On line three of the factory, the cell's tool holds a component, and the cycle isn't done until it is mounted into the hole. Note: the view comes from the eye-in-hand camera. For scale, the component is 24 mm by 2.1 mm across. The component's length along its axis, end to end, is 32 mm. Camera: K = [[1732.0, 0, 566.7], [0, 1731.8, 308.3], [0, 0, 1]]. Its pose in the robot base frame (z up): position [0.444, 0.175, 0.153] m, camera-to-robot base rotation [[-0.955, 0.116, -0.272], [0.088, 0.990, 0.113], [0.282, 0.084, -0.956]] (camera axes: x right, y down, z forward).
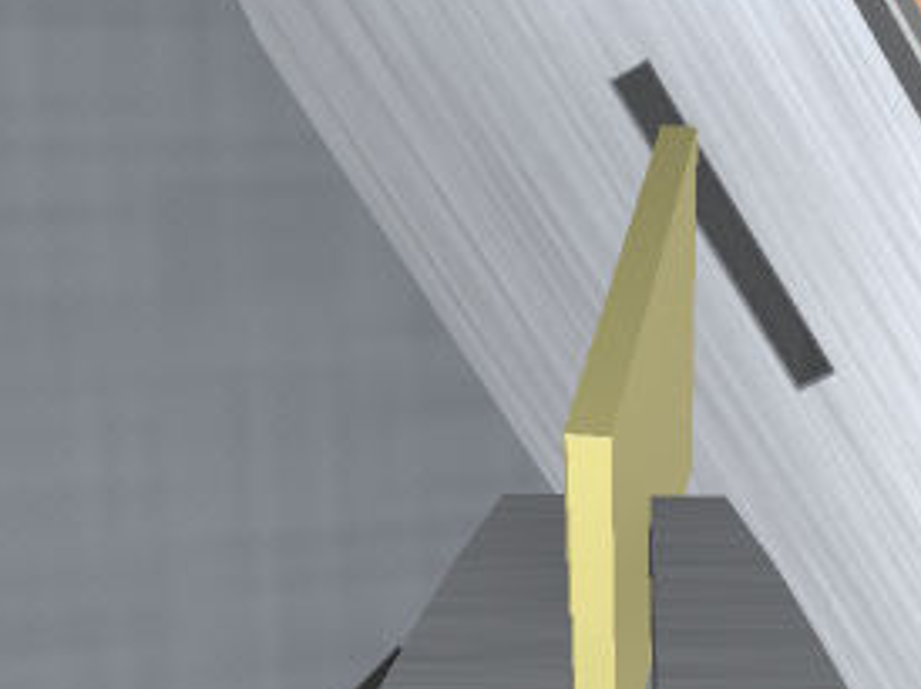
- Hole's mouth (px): (724,230)
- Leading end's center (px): (678,301)
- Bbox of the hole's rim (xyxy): [613, 63, 831, 387]
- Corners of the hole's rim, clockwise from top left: (613,82), (646,63), (831,371), (798,387)
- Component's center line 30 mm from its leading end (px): (598,621)
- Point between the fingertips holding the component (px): (613,524)
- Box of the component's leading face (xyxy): [660, 123, 697, 460]
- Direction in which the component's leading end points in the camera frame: [0.18, -0.51, 0.84]
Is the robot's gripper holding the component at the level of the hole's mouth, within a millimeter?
No
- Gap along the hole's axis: 0.9 cm
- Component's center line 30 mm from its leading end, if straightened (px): (612,530)
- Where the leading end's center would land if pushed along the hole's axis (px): (692,253)
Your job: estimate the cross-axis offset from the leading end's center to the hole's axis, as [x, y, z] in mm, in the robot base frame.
[-1.9, -1.4, 1.4]
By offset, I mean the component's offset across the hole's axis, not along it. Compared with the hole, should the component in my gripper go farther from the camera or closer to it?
It should go closer to the camera.
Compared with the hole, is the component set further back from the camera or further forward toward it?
Further back
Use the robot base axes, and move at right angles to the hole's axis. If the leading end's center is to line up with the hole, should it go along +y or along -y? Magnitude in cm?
-y, 0.1 cm
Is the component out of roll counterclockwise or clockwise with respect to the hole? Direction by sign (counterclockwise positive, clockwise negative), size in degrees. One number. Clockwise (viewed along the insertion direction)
-32
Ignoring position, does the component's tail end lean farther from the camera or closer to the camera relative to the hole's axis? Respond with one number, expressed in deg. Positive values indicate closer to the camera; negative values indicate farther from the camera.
-10
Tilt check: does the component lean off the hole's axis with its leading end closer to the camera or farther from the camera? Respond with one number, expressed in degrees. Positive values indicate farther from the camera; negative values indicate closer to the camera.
-10
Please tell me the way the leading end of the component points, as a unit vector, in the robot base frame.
[-0.46, -0.39, -0.80]
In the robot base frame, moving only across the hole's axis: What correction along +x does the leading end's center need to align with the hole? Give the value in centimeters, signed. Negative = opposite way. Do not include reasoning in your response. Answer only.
-0.2
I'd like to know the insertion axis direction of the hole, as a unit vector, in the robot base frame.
[-0.44, -0.23, -0.86]
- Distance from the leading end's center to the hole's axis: 0.3 cm
